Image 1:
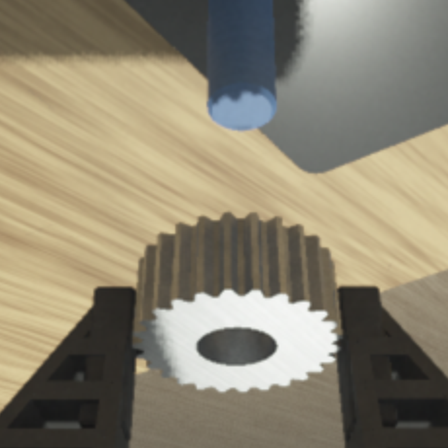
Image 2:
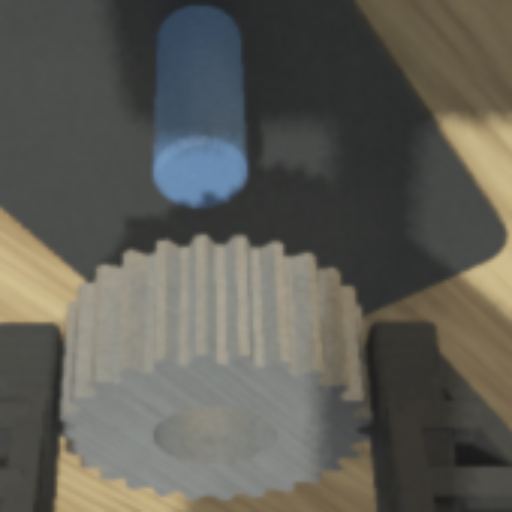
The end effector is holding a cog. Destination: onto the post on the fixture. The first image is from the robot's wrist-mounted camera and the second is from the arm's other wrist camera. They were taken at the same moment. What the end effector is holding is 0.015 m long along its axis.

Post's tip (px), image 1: (241, 111)
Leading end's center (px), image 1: (235, 274)
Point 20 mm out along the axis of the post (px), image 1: (243, 200)
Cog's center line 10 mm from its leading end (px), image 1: (236, 323)
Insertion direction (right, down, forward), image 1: [0.01, -0.91, 0.41]
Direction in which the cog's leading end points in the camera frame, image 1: [0.00, -0.85, 0.52]
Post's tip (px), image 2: (200, 177)
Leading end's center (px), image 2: (213, 326)
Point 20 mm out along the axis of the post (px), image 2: (201, 281)
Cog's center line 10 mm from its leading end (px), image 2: (214, 399)
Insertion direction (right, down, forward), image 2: [0.00, -0.78, 0.63]
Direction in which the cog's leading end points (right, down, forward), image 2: [0.00, -0.85, 0.52]
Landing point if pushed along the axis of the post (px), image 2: (210, 149)
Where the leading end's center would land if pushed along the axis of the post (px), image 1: (234, 129)
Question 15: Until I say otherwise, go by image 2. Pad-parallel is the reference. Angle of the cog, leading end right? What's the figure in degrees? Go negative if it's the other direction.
0.0
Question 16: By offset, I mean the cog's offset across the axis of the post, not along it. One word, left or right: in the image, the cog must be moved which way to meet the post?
left
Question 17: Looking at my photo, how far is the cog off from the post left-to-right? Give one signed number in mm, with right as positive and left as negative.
+1 mm
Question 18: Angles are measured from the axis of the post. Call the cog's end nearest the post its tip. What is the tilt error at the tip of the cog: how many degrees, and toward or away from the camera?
7.4° toward the camera
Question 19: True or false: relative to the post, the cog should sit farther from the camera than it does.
True
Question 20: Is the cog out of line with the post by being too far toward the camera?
Yes
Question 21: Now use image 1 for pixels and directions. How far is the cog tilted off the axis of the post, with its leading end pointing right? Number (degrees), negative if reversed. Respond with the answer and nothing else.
-0.3
